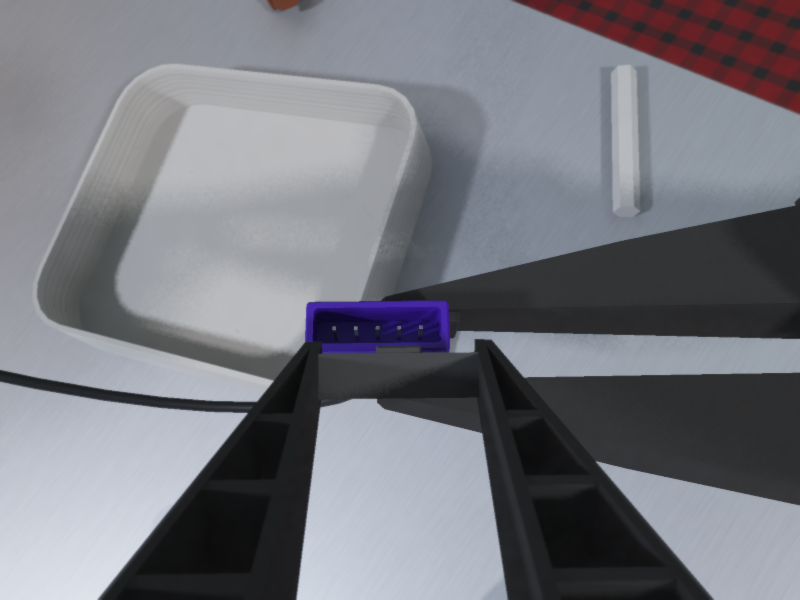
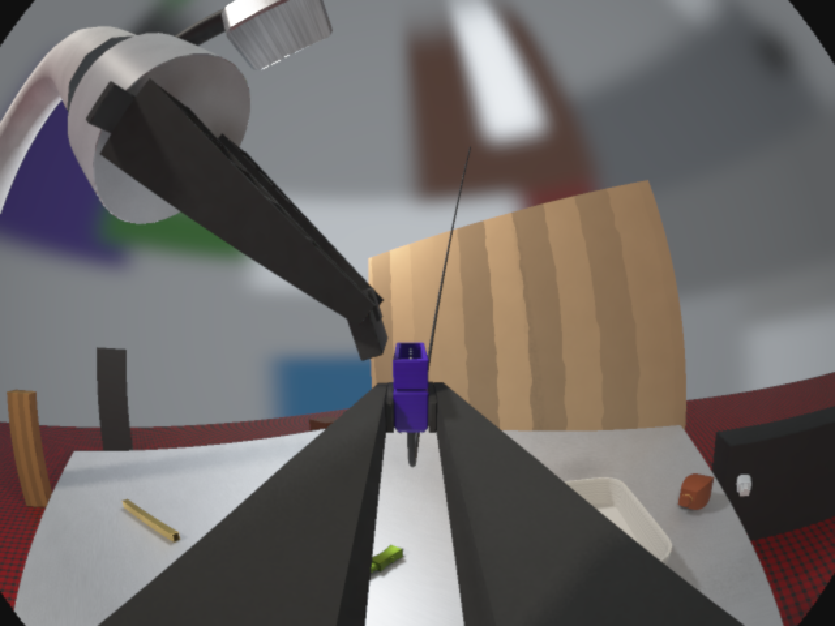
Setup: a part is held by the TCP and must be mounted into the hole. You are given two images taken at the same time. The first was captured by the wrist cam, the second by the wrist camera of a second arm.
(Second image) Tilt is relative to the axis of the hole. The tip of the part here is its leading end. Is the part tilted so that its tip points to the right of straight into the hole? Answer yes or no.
yes
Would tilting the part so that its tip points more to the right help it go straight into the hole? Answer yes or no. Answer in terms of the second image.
no
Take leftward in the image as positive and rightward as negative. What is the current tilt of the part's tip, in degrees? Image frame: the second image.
-17°
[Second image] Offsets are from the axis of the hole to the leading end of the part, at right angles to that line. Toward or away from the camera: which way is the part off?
Toward the camera
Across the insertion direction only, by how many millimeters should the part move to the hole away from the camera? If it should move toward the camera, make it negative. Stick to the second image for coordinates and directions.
+3.1 mm
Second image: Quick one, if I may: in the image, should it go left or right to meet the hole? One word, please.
right
